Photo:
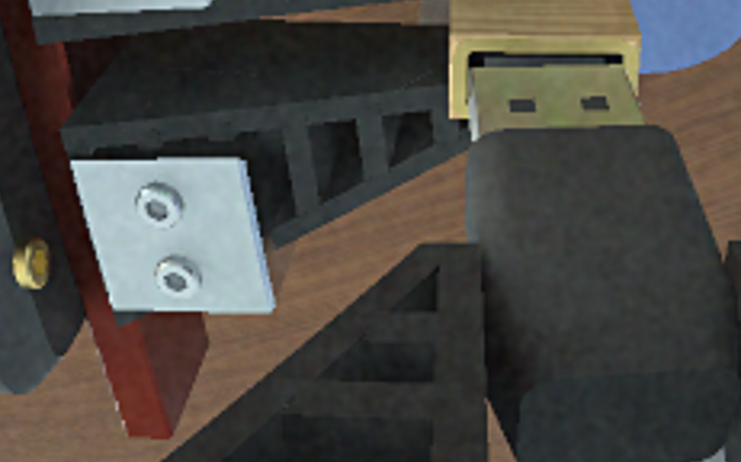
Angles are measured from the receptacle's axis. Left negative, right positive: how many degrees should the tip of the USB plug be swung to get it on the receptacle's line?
3°
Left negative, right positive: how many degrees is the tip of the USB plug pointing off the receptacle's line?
-3°
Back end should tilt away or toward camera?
toward
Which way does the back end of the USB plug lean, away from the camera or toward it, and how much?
Away from the camera, 5 degrees.
